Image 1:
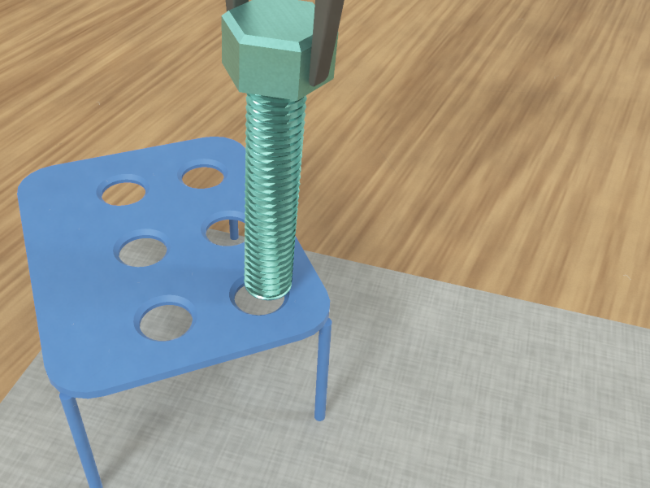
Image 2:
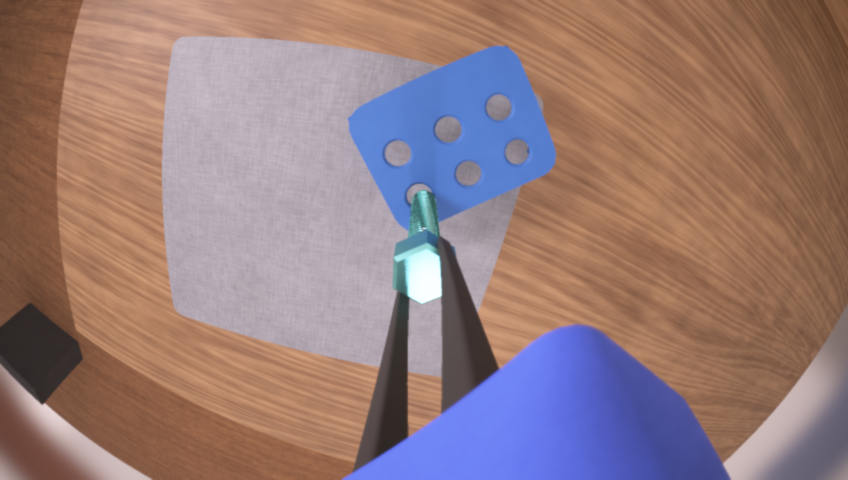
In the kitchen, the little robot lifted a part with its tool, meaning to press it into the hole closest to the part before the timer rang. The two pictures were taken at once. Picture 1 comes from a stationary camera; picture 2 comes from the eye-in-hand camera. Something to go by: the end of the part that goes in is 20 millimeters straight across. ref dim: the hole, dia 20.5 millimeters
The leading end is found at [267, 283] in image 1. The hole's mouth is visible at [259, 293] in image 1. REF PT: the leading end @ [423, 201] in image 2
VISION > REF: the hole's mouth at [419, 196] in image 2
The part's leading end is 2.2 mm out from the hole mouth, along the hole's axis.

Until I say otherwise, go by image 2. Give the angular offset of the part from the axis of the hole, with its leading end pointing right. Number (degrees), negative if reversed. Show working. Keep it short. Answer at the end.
Leading end at [423, 201]
50 mm back along its center line: [424, 225]
If it were straight, that would be at [425, 222]
The difference has a component of 1.3 px left
At about 1.51 px/mm, that's 1.3 / 1.51 = 0.9 mm
Its back end leans asin(0.9 / 50) = 1° that way, so its leading end points right
=> 1

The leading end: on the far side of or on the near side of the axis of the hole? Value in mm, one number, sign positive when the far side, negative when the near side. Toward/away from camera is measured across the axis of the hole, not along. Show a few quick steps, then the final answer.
Image 2: leading end at [423, 201], hole at [419, 196]
Image 1: leading end at [267, 283], hole at [259, 293]
Let g be the gap along the axis, d the offset away from image 2's camera, and s the offset to the right in image 2
s ≈ 3.3 mm
In image 2 it looks 3.7 mm out along the axis: 0.27 g + 0.96 d - 0.02 s = 3.7
In image 1 it looks 3.6 mm out along the axis: 0.7 g - 0.07 d + 0.71 s = 3.6
Solving: g = 2.1 mm, d = 3.3 mm
=> 3.3

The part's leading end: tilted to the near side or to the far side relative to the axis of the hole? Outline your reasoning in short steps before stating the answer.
If it were straight, the part would be seen about 16° from end-on
It's seen about 19° from end-on
Its back end leans 19 - 16 = 3° to the far side, so its leading end points to the near side
=> near side

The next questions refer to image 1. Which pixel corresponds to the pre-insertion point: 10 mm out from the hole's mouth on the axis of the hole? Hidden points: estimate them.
[258, 275]

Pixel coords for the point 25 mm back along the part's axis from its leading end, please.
[270, 238]

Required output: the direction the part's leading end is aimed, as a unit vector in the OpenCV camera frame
[-0.08, 0.73, 0.68]

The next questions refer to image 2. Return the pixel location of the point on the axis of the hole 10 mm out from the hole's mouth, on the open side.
[419, 200]

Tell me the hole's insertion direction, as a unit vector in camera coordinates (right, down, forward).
[-0.02, -0.39, 0.92]

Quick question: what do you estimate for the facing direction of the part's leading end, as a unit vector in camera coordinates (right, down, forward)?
[0.00, -0.43, 0.90]

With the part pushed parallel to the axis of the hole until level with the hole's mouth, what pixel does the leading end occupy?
[423, 200]

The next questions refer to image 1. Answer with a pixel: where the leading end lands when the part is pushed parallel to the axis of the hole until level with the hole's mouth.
[268, 287]

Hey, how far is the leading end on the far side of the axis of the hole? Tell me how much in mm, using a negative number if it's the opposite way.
3.0
